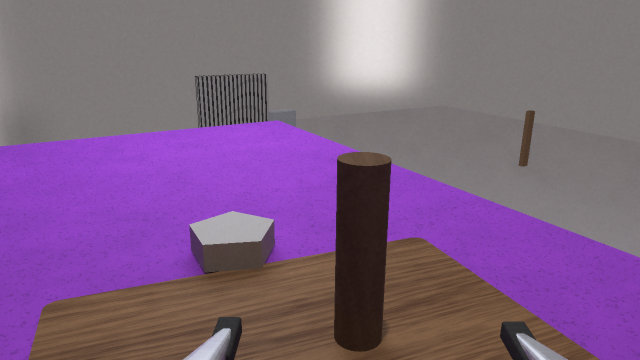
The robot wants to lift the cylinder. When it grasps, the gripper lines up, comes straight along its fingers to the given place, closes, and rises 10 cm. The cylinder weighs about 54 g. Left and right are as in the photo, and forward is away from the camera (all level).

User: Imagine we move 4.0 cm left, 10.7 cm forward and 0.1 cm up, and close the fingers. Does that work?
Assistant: No

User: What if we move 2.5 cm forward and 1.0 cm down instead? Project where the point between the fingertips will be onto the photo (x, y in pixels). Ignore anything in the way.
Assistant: [363, 311]

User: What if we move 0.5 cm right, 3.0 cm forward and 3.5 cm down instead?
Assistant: [370, 353]

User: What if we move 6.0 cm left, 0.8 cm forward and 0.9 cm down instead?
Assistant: [214, 333]

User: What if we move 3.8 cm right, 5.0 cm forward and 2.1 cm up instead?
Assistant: [444, 223]
